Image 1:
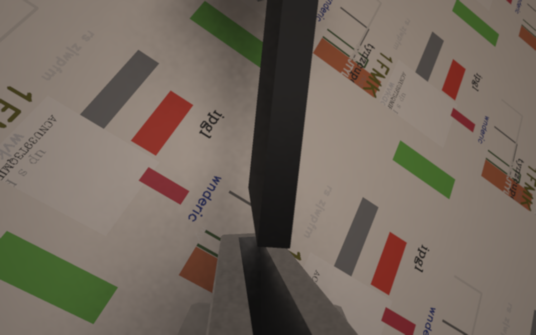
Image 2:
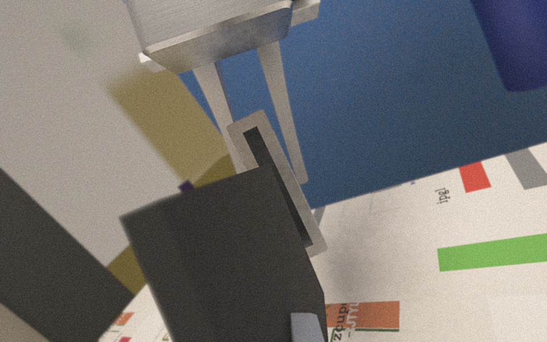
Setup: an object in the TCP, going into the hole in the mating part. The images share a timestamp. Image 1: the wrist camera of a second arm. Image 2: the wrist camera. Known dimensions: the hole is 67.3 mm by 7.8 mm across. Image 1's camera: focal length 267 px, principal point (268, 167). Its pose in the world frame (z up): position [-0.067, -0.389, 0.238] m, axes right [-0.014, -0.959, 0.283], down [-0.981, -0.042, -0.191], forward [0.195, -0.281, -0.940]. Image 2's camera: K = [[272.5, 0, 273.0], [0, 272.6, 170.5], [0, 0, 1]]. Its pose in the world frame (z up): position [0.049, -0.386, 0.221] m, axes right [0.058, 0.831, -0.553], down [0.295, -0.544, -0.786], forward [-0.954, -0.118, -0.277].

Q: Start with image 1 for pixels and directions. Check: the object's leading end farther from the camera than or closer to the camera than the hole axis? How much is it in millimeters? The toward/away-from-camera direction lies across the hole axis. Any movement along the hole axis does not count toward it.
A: 17.1 mm farther
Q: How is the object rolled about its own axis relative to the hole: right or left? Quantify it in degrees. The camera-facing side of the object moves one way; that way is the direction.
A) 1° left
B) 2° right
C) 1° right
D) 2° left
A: D
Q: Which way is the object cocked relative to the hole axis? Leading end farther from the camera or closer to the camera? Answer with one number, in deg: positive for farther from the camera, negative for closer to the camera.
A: 7
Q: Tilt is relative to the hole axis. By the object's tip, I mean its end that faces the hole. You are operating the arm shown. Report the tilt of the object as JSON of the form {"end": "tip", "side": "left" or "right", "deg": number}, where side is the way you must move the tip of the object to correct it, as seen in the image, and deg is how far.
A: {"end": "tip", "side": "right", "deg": 7}
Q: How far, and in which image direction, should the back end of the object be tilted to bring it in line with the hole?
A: 7° to the left
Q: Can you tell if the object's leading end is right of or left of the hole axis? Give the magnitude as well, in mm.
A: 0.5 mm right
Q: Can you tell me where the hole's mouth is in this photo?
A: (259, 267)
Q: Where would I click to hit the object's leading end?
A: (260, 206)
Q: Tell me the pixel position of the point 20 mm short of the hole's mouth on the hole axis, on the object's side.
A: (258, 182)
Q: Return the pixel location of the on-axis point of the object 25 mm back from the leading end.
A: (269, 123)
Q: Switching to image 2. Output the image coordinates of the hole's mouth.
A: (279, 190)
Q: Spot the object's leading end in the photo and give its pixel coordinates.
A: (291, 230)
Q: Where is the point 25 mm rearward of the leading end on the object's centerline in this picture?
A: (286, 250)
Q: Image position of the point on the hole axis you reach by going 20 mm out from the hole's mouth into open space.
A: (280, 200)
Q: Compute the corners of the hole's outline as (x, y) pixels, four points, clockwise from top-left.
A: (242, 132), (256, 125), (313, 244), (300, 250)
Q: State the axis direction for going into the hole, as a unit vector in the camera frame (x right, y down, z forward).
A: [-0.01, -0.15, 0.99]
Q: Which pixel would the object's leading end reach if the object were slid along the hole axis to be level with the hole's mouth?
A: (289, 221)
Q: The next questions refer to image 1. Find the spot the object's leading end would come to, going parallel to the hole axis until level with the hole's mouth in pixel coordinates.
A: (261, 248)
